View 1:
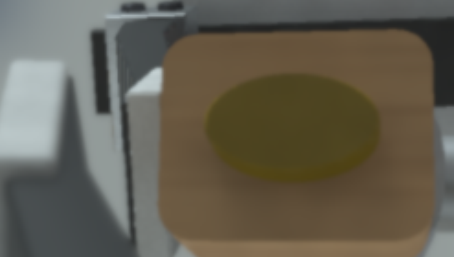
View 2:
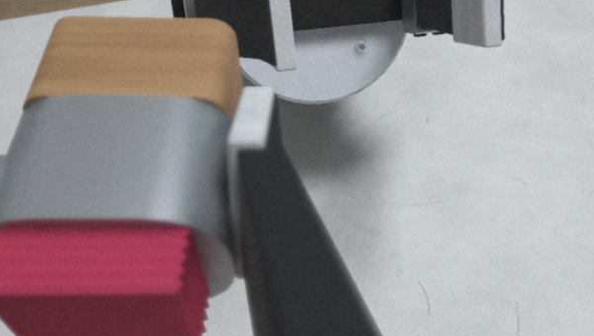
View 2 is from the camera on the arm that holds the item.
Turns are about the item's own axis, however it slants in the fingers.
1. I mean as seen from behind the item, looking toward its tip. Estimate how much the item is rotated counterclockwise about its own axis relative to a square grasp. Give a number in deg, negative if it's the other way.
0
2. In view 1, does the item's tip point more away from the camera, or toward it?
Toward
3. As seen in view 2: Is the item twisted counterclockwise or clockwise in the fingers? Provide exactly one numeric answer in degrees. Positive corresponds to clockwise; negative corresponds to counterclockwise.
0
